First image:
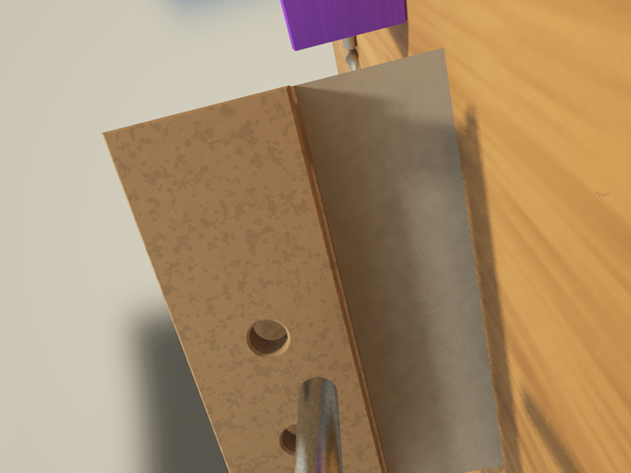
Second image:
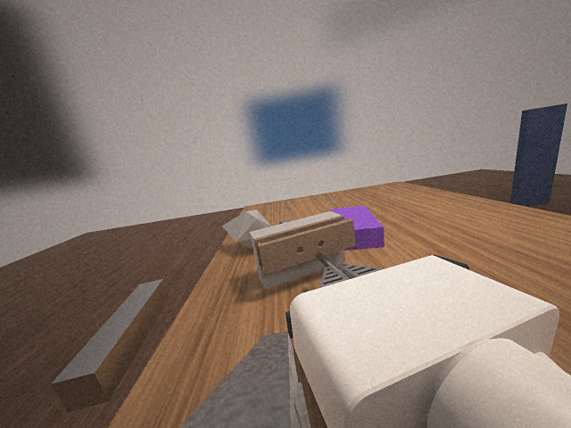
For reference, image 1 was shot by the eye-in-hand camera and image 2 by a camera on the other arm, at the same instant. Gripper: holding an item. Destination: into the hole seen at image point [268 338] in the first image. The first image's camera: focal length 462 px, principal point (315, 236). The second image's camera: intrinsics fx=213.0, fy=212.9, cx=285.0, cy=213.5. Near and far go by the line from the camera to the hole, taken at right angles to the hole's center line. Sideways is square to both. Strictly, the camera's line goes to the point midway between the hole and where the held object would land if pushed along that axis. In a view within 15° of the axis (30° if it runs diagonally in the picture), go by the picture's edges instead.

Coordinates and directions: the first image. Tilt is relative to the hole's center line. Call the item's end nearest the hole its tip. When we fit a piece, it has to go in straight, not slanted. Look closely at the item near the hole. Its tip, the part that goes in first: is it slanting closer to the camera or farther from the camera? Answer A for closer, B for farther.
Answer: A
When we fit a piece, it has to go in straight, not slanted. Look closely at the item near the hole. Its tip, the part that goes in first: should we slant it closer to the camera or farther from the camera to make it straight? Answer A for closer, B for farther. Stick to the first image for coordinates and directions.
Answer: B
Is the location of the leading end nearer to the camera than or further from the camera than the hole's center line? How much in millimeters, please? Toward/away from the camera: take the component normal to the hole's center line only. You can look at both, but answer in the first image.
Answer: 5 mm further
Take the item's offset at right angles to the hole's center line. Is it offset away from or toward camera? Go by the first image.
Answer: Away
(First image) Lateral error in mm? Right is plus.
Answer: 10 mm
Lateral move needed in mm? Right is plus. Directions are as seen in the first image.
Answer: -10 mm
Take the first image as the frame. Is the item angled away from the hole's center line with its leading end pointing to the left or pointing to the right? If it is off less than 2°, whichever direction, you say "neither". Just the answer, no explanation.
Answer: neither
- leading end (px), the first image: (318, 393)
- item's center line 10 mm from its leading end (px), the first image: (318, 438)
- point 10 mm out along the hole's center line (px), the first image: (261, 371)
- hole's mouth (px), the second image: (320, 243)
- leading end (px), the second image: (318, 255)
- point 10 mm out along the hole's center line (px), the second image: (325, 247)
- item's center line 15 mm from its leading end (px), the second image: (325, 261)
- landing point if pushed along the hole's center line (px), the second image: (315, 252)
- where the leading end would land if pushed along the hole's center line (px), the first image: (318, 366)
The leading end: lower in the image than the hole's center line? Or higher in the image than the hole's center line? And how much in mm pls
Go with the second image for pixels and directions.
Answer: 11 mm lower
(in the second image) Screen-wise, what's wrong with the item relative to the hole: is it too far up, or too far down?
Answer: It's too far down on the screen.
